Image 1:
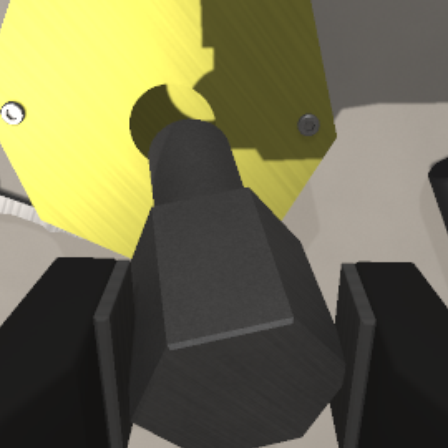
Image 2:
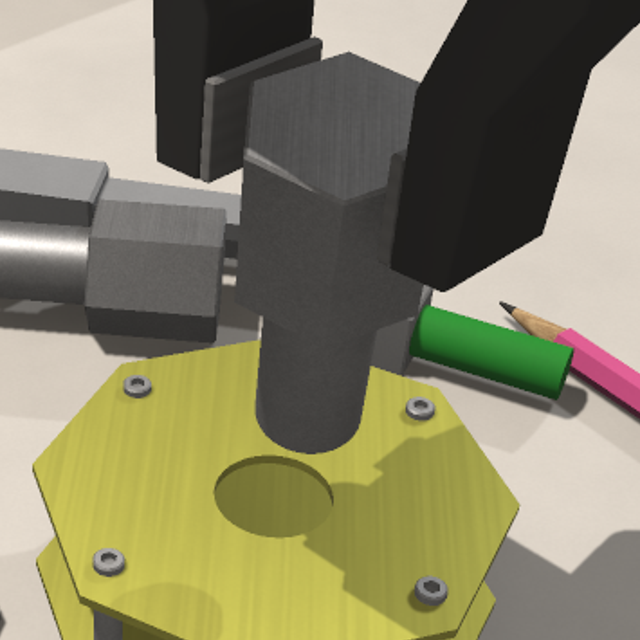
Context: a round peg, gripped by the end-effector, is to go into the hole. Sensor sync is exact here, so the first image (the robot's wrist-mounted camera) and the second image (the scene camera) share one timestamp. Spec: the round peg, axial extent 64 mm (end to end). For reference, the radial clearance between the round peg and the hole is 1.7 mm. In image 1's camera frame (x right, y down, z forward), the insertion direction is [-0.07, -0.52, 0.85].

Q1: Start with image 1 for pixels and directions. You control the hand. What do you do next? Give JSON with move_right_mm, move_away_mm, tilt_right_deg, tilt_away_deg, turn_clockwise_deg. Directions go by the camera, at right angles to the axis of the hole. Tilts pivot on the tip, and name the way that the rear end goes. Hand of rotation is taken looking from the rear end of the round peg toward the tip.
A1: {"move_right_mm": -4.2, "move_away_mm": 1.6, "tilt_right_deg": -9, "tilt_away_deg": -8, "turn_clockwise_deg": 0}
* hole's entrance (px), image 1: (172, 127)
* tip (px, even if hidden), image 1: (189, 152)
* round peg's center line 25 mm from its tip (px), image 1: (204, 222)
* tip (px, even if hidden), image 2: (307, 418)
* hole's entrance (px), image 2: (273, 495)
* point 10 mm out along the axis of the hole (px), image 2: (278, 452)
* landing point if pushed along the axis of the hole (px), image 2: (296, 504)
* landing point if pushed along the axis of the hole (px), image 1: (190, 123)

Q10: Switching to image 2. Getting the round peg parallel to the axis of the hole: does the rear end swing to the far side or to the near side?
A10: far side

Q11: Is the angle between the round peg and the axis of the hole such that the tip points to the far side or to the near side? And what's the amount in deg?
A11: 12° to the far side
